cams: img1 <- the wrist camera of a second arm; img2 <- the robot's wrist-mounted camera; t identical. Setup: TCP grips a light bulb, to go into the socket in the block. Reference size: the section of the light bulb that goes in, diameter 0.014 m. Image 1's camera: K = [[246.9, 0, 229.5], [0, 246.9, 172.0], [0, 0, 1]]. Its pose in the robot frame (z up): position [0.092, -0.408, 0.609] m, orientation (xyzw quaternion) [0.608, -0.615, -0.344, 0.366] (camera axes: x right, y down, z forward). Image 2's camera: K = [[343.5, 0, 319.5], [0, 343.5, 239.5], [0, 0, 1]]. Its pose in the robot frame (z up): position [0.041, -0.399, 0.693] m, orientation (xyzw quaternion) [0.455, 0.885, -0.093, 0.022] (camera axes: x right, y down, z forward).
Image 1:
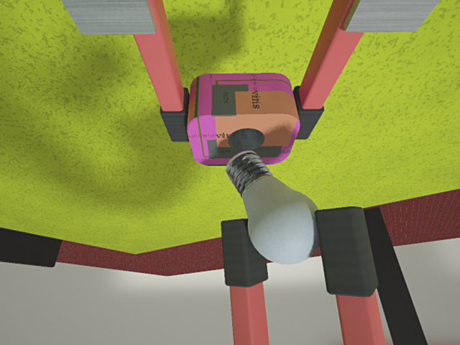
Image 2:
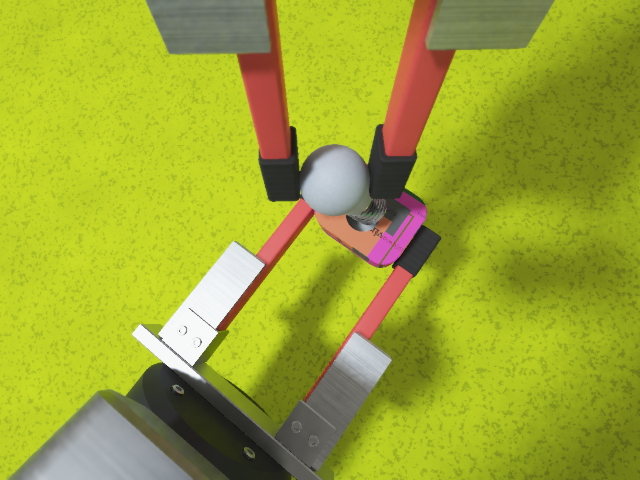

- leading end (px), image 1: (241, 163)
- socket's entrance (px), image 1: (246, 140)
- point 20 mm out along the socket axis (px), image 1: (249, 186)
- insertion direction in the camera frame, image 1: [-0.03, -0.87, 0.50]
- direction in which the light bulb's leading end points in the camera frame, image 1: [-0.44, -0.69, 0.57]
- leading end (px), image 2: (370, 208)
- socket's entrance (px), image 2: (363, 214)
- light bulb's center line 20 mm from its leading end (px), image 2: (346, 190)
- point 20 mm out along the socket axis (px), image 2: (363, 202)
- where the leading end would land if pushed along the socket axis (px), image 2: (370, 214)
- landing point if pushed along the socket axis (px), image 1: (240, 143)

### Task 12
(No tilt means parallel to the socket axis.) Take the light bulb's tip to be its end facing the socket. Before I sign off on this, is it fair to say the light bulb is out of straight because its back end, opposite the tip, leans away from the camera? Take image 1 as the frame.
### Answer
No

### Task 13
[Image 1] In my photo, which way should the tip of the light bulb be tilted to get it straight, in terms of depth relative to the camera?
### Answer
Toward the camera

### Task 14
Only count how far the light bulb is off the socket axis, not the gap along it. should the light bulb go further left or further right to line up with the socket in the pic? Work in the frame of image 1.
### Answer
further right

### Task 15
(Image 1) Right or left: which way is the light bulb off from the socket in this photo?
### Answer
It's off to the left.

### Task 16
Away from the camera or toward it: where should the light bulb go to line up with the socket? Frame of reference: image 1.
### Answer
Toward it

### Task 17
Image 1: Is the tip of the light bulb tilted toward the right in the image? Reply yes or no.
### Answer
no

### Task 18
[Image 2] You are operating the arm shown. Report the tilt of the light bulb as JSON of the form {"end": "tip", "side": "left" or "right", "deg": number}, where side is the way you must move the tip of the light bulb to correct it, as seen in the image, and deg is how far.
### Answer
{"end": "tip", "side": "left", "deg": 25.2}

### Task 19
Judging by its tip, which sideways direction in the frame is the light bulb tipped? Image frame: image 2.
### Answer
Right
